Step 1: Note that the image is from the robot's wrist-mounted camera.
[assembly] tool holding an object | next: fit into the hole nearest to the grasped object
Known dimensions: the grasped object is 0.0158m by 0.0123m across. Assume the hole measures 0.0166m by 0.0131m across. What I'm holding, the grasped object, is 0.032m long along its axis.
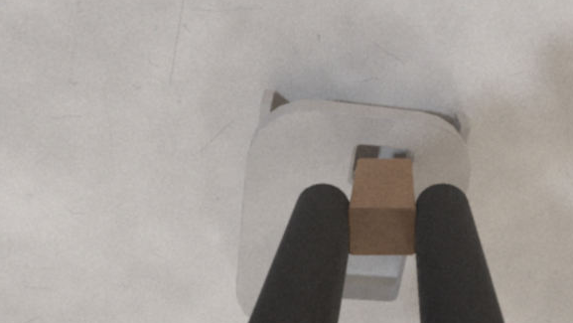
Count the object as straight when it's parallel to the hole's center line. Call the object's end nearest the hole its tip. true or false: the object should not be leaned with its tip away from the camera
true
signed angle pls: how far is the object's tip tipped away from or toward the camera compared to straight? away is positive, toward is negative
+12°
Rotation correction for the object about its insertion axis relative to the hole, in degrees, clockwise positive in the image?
+9
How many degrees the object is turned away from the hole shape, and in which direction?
9° counterclockwise
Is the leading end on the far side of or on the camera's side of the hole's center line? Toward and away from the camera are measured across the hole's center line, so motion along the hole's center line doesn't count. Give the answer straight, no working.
camera's side
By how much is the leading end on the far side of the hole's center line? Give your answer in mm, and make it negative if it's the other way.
-1
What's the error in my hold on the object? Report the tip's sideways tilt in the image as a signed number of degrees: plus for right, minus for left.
4°
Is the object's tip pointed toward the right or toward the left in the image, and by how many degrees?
Toward the right, 4°
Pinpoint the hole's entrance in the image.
[381, 167]
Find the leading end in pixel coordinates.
[384, 177]
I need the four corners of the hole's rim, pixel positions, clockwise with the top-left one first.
[357, 145], [411, 151], [404, 187], [350, 182]
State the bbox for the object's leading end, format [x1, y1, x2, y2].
[358, 159, 410, 196]
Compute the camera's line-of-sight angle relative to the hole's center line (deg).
33
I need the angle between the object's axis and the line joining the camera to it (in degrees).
23
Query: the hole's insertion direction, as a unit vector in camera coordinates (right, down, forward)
[-0.09, -0.40, 0.91]
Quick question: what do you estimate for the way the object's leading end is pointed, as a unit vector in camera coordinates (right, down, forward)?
[0.00, -0.21, 0.98]
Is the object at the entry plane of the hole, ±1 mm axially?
no
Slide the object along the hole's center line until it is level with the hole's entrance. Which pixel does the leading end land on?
[382, 164]
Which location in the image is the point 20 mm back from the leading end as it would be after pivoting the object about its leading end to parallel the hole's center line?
[390, 222]
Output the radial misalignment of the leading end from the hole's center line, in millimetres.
1
